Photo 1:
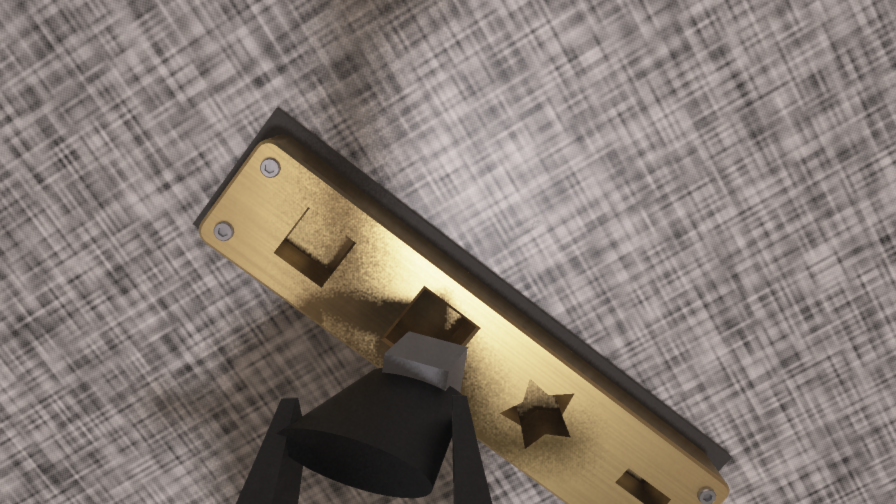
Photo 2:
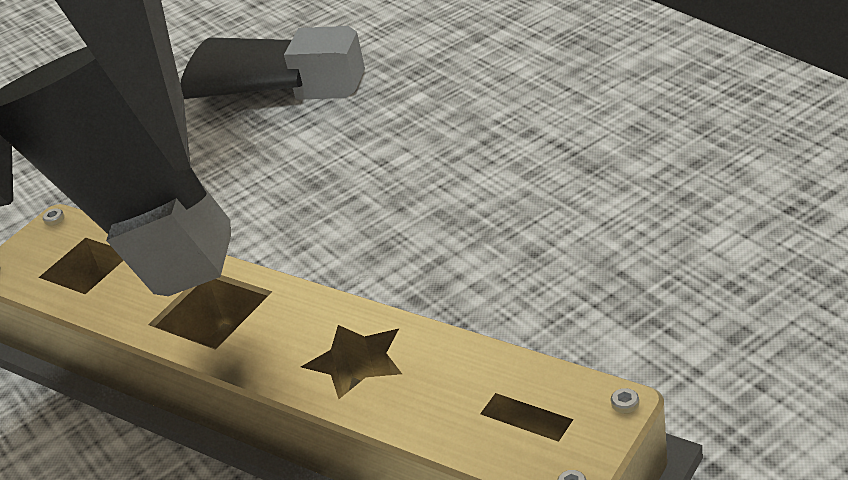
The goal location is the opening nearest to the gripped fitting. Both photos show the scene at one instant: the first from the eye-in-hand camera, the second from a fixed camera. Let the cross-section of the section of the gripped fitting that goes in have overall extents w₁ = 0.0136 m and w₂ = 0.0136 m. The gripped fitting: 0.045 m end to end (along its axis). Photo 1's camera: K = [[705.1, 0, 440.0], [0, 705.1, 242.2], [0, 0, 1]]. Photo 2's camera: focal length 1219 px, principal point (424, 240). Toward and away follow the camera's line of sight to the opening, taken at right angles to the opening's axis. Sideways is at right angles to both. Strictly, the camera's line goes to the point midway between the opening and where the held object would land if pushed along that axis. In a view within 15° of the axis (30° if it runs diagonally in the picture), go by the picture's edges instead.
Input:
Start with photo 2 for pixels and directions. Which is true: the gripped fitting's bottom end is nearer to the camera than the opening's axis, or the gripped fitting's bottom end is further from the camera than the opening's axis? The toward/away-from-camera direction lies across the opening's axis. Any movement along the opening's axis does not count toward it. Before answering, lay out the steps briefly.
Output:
Photo 2: tip at (200, 265), opening at (210, 308)
Photo 1: tip at (437, 363), opening at (430, 333)
Let g be the gap along the axis, d the offset away from photo 2's camera, and s the offset to the right in photo 2
s ≈ 0.8 mm
In photo 2 it looks 7.9 mm out along the axis: 0.79 g + 0.62 d = 7.9
In photo 1 it looks 6.6 mm out along the axis: 0.35 g - 0.9 d - 0.26 s = 6.6
Solving: g = 12.2 mm, d = -2.8 mm
So: Nearer

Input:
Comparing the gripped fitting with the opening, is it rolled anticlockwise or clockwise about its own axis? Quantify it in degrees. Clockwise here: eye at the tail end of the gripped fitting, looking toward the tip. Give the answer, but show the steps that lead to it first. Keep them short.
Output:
Across its tip, its midline runs from (174, 275) to (225, 255)
Matched to the opening, that would run from (180, 264) to (220, 267)
So it's rolled about 29° anticlockwise
So: Anticlockwise, 29°

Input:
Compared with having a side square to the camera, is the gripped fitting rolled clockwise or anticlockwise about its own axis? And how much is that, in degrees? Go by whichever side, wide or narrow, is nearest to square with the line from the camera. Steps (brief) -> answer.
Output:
Across its tip, its midline runs from (174, 275) to (225, 255)
Square to the camera, that would run from (175, 285) to (224, 245)
So it's rolled about 34° clockwise
So: Clockwise, 34°

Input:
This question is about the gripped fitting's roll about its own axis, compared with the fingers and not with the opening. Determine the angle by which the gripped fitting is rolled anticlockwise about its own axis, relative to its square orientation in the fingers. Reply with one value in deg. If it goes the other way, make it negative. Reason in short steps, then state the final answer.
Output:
Across its tip, its midline runs from (174, 275) to (225, 255)
Square in the fingers, that would run from (174, 278) to (226, 252)
So it's rolled about 10° clockwise
So: -10

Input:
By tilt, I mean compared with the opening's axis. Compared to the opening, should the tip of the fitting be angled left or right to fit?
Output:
Left.

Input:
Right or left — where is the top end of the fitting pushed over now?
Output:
It is pushed over to the left.

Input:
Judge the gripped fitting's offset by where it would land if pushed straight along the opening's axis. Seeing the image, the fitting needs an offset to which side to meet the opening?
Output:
The left

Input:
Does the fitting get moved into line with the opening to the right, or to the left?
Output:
left
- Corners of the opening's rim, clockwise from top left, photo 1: (424, 289), (476, 328), (436, 376), (384, 338)
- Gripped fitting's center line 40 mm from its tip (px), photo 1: (363, 448)
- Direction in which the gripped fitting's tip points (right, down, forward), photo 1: [0.31, -0.20, 0.93]
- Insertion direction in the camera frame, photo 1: [0.00, -0.23, 0.97]
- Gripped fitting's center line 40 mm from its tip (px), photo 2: (61, 99)
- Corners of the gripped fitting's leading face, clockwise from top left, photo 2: (180, 255), (231, 235), (220, 276), (168, 296)
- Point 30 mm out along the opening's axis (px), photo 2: (164, 180)
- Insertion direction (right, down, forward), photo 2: [0.16, 0.77, 0.61]
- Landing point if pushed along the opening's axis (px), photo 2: (217, 315)
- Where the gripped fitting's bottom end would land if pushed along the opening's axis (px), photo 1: (437, 343)

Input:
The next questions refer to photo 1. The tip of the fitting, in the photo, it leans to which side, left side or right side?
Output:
right

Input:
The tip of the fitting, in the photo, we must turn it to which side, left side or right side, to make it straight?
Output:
left

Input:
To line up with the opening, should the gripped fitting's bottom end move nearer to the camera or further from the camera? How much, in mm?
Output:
Nearer, 2.5 mm

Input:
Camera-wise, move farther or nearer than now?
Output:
Nearer
